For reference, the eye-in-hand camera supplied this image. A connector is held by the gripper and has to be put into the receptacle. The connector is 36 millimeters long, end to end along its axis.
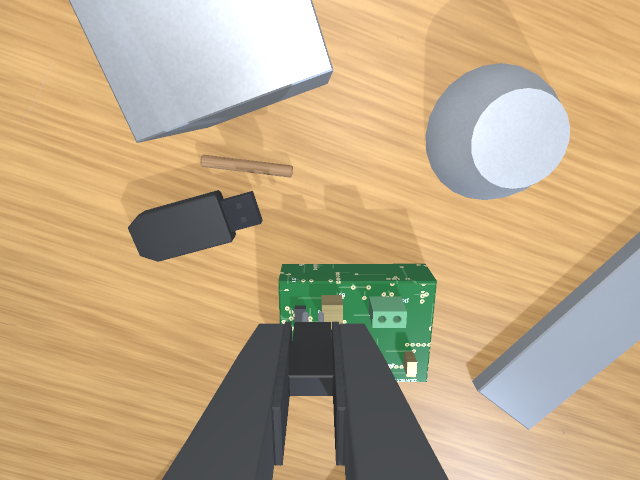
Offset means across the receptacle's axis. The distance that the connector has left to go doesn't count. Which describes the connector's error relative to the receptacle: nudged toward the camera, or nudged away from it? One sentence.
It's nudged toward the camera.
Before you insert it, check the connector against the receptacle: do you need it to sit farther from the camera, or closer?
Farther
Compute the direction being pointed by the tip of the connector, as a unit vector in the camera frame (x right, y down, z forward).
[0.00, -0.32, 0.95]
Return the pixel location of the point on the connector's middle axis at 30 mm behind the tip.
(311, 371)
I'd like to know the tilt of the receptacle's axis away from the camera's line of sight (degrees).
31°
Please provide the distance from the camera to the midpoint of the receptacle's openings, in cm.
14.2 cm
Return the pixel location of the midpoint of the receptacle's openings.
(389, 319)
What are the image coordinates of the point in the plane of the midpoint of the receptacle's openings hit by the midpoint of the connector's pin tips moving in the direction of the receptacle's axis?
(313, 312)
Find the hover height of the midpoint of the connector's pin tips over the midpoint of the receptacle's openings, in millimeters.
1.2 mm
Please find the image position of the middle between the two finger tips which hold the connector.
(312, 344)
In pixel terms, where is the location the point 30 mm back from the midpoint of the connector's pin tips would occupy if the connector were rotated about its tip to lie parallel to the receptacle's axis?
(311, 370)
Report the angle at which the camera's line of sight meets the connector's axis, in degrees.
29°
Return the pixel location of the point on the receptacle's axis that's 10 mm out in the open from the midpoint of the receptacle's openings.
(394, 335)
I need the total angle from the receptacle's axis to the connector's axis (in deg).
0°
